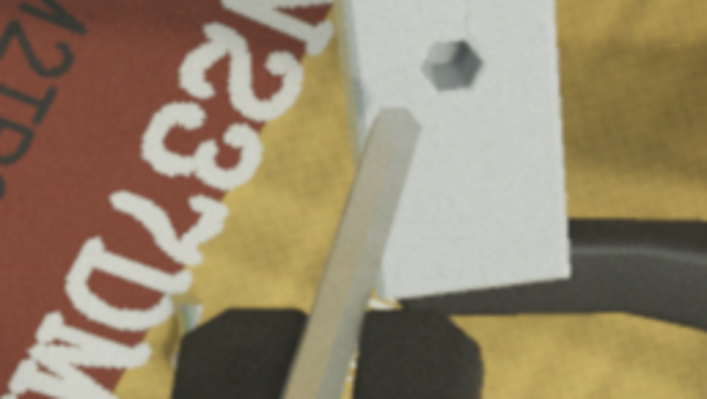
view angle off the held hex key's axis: 31.9°

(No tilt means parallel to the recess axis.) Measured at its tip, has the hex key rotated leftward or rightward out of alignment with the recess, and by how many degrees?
Rightward, 15.1°

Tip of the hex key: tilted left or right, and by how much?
Right by 15.1°
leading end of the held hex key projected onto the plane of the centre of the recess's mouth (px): [386, 77]

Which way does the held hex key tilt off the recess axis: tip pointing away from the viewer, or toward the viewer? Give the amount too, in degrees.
3.3° away

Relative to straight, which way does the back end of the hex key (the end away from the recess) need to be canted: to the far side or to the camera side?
Far side
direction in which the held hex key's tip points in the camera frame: [0.02, -0.62, 0.78]
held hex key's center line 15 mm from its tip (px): [352, 266]
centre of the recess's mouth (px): [451, 67]
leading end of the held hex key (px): [396, 125]

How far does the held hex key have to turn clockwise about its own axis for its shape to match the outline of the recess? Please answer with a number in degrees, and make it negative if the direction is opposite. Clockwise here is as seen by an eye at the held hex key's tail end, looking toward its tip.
0.5
